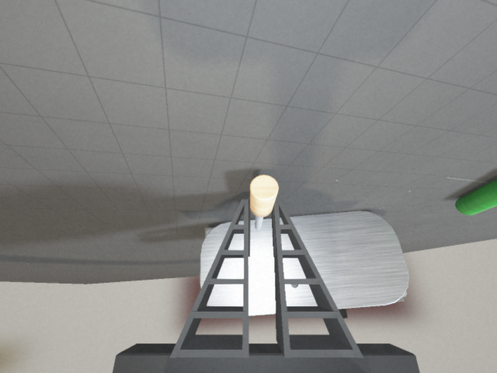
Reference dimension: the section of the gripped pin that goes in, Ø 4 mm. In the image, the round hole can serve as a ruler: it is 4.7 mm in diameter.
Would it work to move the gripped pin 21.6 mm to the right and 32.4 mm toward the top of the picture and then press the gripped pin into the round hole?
No. That move goes the wrong way. Swing the gripped pin's tail end 3° to the left, pivoting on its tip. Move the gripped pin 21.6 mm to the right and 32.4 mm toward the bottom of the picture. Then push it straight in.
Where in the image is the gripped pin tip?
(257, 226)
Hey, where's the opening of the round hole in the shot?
(294, 283)
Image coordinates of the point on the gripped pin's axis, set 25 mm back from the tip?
(259, 215)
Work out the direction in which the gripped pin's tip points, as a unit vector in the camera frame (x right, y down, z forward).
[0.00, 0.40, 0.92]
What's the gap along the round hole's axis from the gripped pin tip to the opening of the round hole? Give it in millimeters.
Can't tell exactly from nearly end-on: about 5 to 21 mm. A look from the side would settle it.
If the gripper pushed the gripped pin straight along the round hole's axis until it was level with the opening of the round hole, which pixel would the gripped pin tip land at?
(257, 230)
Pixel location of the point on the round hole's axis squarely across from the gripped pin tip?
(297, 284)
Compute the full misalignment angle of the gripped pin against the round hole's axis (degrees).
3
